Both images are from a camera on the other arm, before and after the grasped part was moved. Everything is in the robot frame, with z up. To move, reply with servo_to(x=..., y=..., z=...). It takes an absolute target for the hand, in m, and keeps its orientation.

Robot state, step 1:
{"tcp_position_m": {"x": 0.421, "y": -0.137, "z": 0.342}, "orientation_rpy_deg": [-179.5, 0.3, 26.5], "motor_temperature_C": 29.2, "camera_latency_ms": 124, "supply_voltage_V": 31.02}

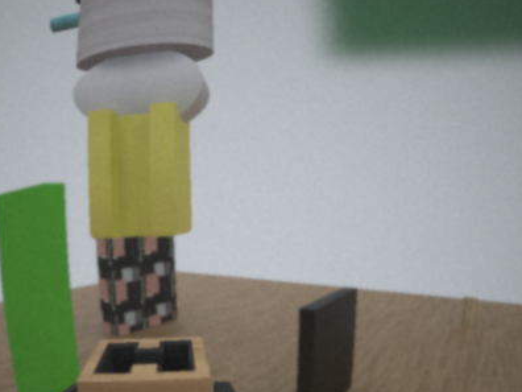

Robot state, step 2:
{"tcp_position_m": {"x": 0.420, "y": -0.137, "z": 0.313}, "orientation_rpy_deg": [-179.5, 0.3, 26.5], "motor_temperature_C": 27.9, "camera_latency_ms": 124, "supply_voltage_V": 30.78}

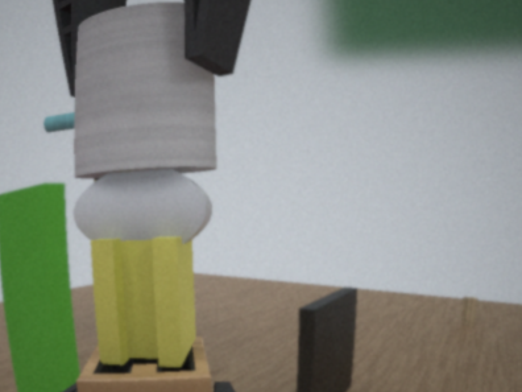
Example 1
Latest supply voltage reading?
30.78 V

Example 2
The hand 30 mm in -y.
servo_to(x=0.420, y=-0.167, z=0.313)
